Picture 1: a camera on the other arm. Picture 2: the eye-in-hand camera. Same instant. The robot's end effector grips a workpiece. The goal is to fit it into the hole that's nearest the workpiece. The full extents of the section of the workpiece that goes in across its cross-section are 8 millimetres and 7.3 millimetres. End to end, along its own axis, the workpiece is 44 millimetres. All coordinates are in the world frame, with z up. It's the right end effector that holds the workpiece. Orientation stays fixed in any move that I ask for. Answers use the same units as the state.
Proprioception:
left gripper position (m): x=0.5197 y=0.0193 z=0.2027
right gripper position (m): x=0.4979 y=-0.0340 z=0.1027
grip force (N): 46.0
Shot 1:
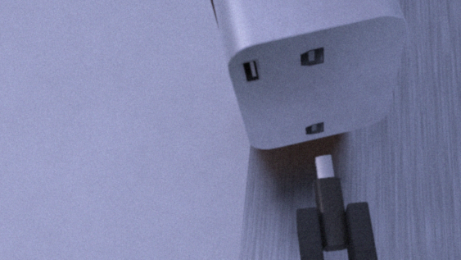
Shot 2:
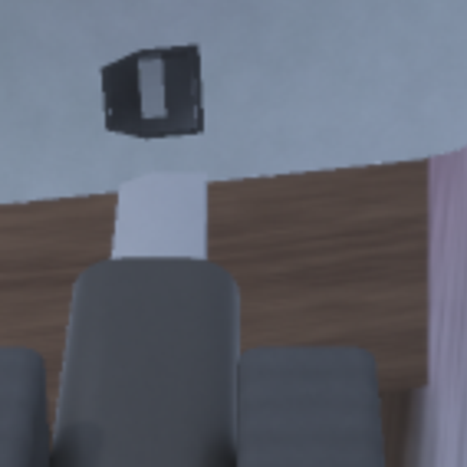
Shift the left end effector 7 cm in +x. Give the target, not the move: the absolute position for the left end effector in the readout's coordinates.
x=0.5897 y=0.0193 z=0.2027
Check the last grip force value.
46.0 N
